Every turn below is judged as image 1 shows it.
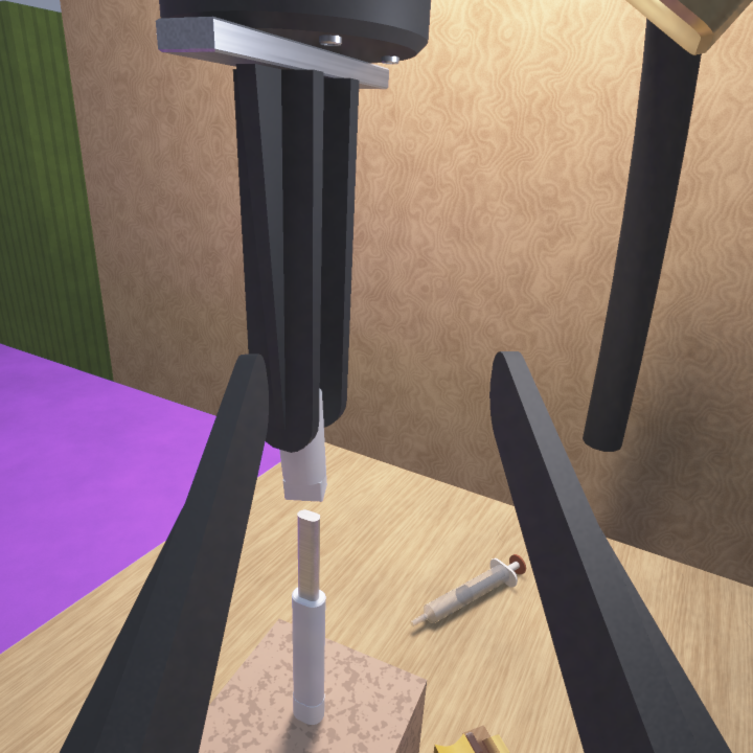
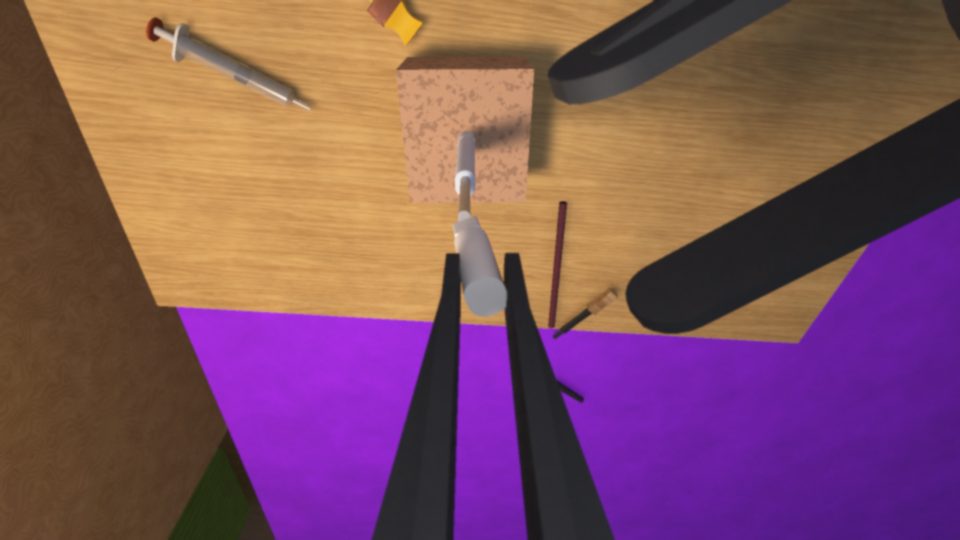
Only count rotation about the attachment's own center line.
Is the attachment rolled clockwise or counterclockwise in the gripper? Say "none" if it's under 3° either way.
counterclockwise
